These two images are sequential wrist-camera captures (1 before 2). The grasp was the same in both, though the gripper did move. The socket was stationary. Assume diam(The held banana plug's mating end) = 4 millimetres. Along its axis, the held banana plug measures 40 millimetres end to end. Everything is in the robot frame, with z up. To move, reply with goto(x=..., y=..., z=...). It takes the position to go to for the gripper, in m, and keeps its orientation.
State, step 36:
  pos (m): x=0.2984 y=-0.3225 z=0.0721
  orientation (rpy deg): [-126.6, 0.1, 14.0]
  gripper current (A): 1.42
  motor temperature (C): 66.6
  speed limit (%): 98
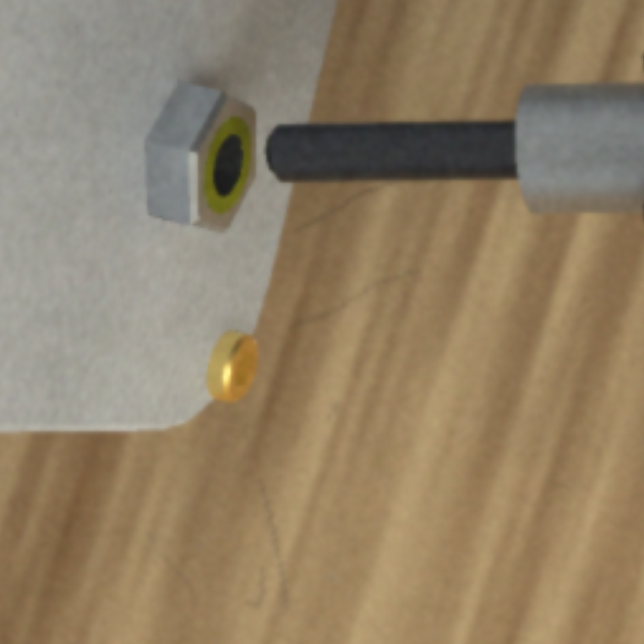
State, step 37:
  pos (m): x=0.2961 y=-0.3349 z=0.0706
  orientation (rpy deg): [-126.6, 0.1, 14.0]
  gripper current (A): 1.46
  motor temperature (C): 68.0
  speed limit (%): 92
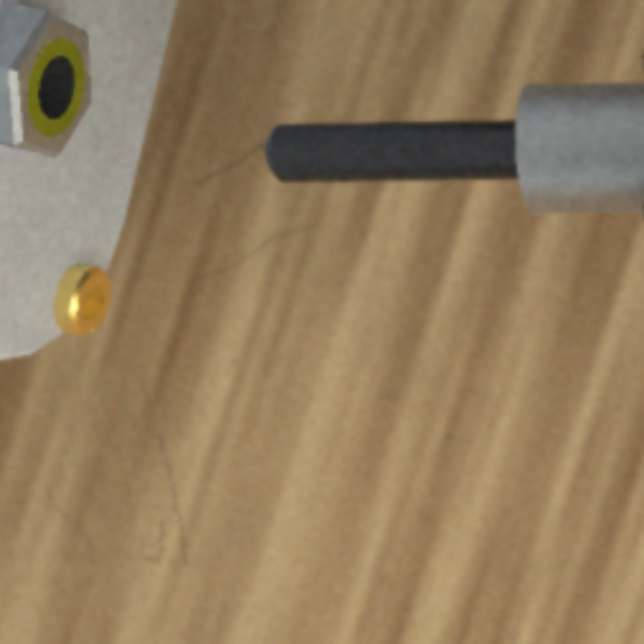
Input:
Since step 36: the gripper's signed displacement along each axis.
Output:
x=-0.0023 y=-0.0124 z=-0.0015
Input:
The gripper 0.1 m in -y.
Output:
goto(x=0.2961, y=-0.4349, z=0.0706)
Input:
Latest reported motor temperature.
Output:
68.0 C
